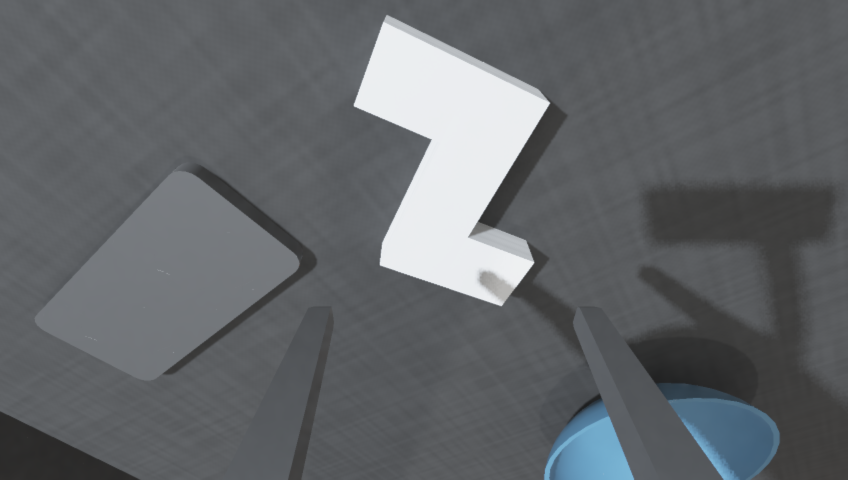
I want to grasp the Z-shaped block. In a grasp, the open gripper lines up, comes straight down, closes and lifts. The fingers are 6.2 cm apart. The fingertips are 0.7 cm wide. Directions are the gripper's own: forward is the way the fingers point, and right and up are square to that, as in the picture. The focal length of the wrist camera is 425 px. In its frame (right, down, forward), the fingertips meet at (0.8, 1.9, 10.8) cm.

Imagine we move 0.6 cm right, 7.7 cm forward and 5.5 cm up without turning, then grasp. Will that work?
No.

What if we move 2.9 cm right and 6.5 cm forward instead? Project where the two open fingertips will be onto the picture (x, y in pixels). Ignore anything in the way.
(436, 192) and (597, 193)

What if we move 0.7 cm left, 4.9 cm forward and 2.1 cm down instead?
(341, 262) and (505, 262)

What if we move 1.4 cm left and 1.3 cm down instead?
(287, 348) and (515, 348)

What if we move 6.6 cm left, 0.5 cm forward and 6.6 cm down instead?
(165, 439) and (343, 438)

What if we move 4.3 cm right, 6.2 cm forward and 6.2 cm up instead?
(491, 11) and (700, 14)

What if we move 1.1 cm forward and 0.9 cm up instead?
(335, 257) and (569, 258)

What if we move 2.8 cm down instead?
(343, 384) and (554, 383)
